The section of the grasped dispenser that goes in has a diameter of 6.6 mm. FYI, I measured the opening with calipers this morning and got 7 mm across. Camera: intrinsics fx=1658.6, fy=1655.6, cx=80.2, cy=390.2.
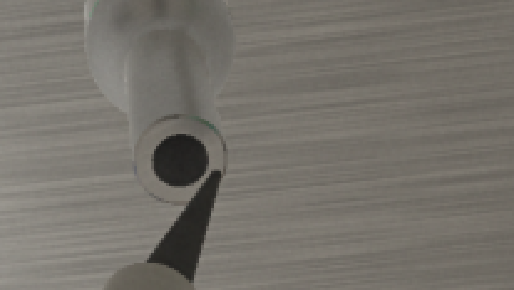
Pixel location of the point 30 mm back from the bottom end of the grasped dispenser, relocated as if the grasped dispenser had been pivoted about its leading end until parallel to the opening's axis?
[238, 276]
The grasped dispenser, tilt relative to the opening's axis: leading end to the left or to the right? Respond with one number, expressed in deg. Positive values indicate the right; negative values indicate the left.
+14.2
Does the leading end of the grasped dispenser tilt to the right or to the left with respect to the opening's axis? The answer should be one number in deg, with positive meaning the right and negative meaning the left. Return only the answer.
+14.2
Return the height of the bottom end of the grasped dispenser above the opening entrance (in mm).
7.6 mm
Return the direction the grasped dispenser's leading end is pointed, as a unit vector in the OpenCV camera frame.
[0.24, -0.47, 0.85]
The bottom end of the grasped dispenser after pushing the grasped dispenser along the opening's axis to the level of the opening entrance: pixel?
[211, 152]
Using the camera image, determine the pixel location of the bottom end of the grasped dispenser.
[216, 174]
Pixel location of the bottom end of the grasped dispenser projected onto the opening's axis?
[183, 182]
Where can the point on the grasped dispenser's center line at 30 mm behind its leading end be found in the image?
[166, 277]
